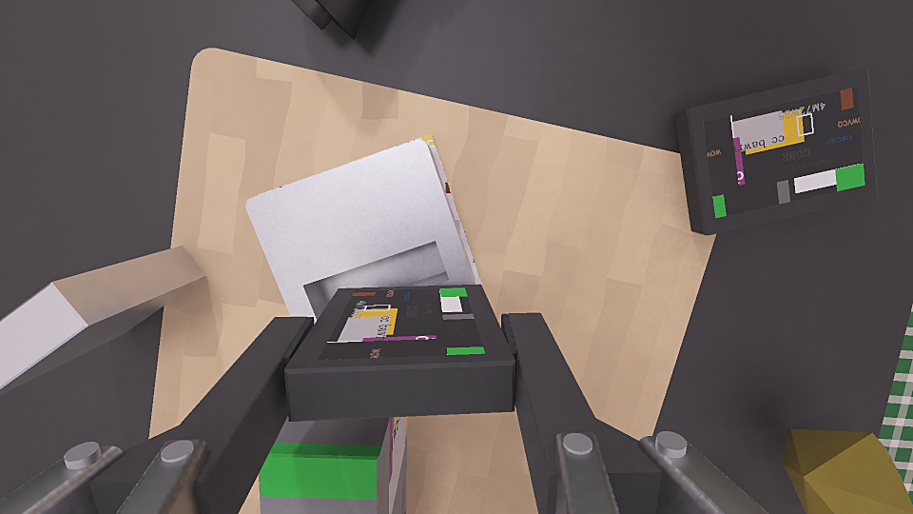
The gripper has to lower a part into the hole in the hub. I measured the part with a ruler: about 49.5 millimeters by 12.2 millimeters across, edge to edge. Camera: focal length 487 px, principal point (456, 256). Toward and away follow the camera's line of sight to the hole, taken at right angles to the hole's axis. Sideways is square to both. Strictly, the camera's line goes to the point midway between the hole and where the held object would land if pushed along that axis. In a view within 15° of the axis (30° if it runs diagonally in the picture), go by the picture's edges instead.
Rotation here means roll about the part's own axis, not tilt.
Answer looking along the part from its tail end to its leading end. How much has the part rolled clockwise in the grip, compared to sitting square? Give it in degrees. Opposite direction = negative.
0

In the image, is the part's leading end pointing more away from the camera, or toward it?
away

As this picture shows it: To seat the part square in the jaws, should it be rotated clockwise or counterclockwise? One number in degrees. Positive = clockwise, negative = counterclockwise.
0
